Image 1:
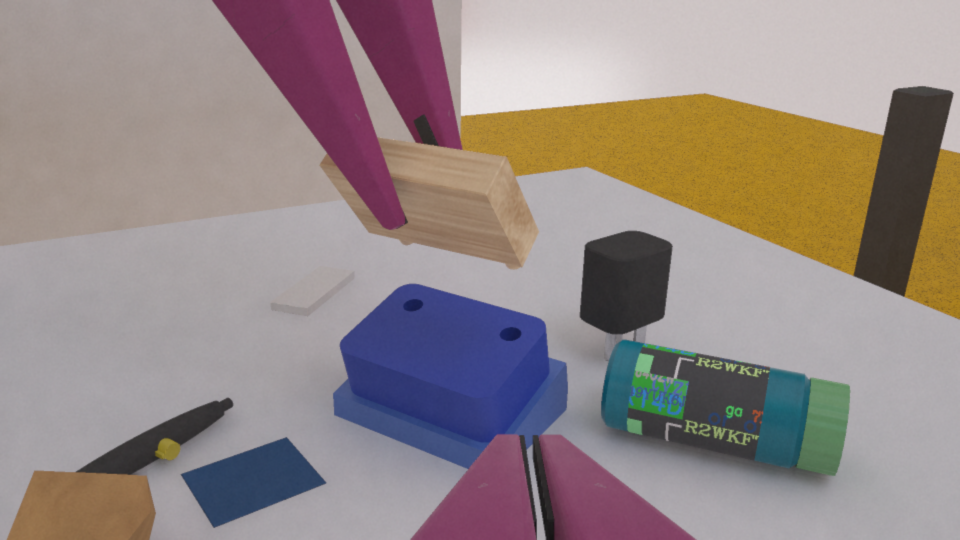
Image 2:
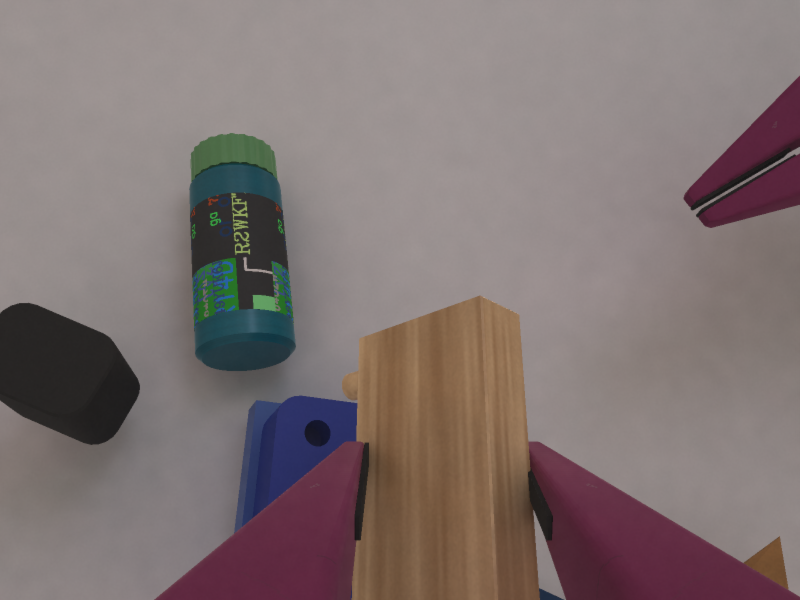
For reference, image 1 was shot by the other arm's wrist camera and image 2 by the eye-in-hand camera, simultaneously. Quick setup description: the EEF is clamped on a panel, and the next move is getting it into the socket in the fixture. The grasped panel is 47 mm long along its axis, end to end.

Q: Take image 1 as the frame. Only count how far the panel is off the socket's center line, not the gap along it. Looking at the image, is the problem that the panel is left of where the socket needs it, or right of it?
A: It's right of it.
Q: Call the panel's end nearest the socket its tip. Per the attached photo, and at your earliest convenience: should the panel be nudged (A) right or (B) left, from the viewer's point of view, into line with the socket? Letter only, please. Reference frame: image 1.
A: B
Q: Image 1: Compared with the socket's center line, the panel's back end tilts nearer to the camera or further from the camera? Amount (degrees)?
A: 20 deg nearer
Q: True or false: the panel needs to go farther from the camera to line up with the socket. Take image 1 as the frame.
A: True
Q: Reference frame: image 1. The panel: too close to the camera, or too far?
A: Too close
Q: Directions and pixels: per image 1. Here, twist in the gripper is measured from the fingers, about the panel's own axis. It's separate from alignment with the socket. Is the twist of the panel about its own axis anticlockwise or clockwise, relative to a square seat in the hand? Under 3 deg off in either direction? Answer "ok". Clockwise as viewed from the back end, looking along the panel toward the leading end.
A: ok
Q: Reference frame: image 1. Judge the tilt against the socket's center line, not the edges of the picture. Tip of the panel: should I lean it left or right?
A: Left.
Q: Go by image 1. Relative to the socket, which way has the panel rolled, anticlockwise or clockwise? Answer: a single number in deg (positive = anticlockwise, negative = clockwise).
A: +1
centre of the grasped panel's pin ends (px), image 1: (460, 249)
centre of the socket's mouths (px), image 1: (460, 319)
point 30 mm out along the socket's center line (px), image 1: (449, 250)
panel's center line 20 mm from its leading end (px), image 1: (440, 215)
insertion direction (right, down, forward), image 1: [0.11, 0.82, 0.56]
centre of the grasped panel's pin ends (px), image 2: (347, 473)
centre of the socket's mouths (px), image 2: (311, 509)
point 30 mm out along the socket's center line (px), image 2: (345, 494)
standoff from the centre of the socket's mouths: 31 mm
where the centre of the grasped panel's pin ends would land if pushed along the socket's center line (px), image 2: (312, 491)
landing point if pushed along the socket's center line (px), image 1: (471, 321)
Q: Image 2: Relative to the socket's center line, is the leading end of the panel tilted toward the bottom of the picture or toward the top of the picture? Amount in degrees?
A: 11 deg up
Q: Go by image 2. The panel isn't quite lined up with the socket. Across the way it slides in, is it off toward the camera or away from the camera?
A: away
